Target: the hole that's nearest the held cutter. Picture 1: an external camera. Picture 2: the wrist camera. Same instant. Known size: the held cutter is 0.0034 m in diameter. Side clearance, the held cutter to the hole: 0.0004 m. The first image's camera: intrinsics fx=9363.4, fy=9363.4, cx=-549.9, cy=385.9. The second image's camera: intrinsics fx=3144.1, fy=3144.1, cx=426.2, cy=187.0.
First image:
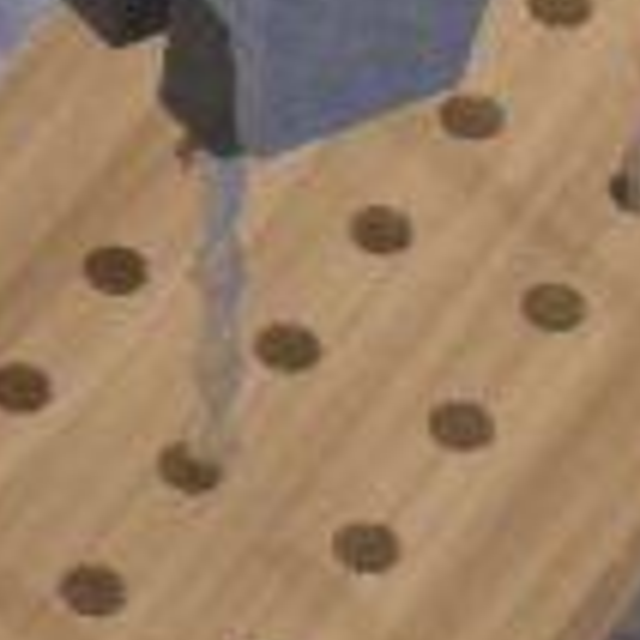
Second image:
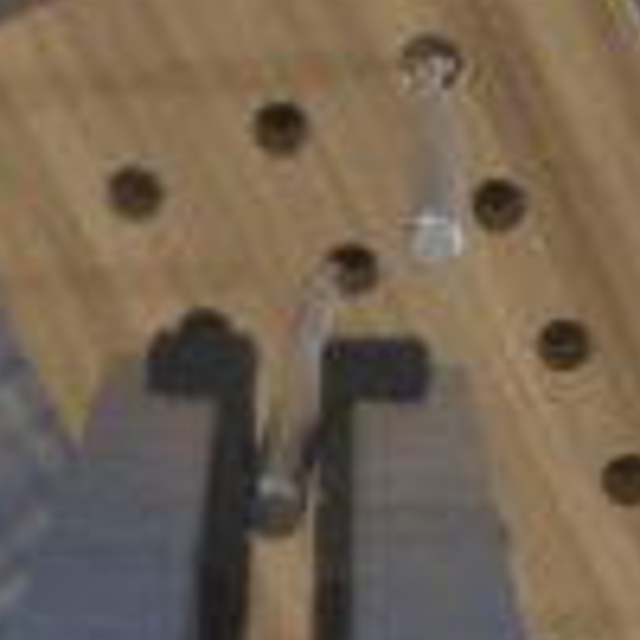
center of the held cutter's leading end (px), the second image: (325, 283)
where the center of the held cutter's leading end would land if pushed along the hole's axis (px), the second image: (326, 269)
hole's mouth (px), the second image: (350, 270)
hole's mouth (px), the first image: (192, 467)
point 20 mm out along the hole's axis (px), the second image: (344, 370)
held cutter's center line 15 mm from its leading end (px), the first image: (215, 288)
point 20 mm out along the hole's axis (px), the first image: (219, 229)
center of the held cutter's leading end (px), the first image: (212, 452)
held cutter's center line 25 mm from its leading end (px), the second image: (304, 375)
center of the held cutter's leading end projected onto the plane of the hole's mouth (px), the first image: (208, 486)

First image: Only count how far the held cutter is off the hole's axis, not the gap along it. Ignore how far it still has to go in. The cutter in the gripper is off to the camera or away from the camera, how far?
To the camera, 1.3 mm.

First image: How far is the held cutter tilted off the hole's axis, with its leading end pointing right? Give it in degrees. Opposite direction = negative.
3

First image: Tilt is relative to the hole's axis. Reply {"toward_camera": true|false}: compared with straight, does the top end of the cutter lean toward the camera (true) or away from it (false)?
{"toward_camera": true}

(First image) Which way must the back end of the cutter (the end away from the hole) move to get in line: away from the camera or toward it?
Away from the camera
